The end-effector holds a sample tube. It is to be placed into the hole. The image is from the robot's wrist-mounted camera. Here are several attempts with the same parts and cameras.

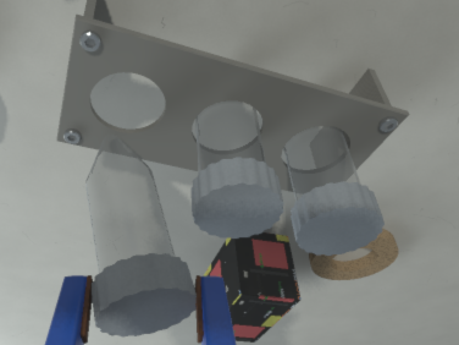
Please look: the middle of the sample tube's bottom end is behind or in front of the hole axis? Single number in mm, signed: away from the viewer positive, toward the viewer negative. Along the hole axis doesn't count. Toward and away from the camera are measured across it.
14.7

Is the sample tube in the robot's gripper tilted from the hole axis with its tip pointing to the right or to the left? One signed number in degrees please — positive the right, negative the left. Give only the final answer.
-12

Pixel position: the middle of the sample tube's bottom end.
(111, 140)

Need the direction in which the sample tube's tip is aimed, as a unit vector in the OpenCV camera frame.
[-0.23, -0.78, 0.58]

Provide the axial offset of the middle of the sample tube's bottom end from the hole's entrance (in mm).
3.4

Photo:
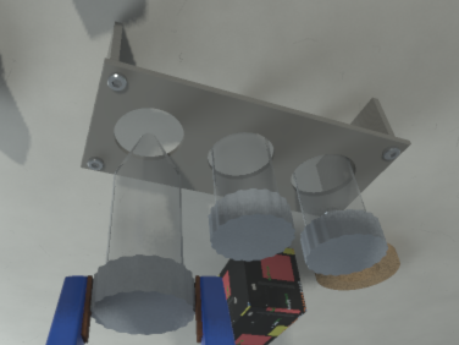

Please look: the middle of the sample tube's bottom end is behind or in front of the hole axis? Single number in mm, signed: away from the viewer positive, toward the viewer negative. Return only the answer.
0.0

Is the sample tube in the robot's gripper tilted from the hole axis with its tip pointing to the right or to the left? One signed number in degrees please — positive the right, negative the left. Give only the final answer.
0

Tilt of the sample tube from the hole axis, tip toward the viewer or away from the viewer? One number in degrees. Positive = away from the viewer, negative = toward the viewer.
0

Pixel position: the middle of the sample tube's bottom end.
(148, 138)

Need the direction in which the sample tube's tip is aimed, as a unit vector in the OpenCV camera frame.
[-0.01, -0.80, 0.60]

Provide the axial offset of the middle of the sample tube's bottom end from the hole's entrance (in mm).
1.5

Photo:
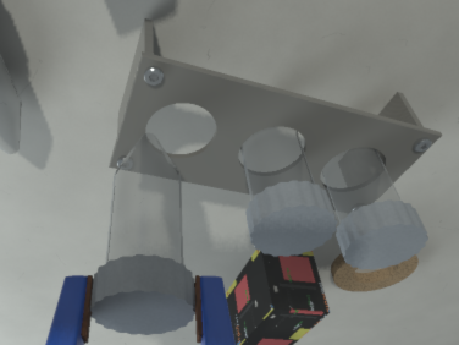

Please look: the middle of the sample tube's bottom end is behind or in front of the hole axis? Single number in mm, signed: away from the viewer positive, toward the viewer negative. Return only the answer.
2.1

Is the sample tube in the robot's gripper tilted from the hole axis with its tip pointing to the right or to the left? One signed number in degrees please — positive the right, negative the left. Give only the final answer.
2

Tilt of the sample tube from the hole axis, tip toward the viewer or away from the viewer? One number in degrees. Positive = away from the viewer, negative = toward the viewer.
-2

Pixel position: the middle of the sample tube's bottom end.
(148, 138)

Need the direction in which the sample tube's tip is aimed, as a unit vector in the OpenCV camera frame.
[-0.01, -0.80, 0.60]

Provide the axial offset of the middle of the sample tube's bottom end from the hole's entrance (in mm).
0.3
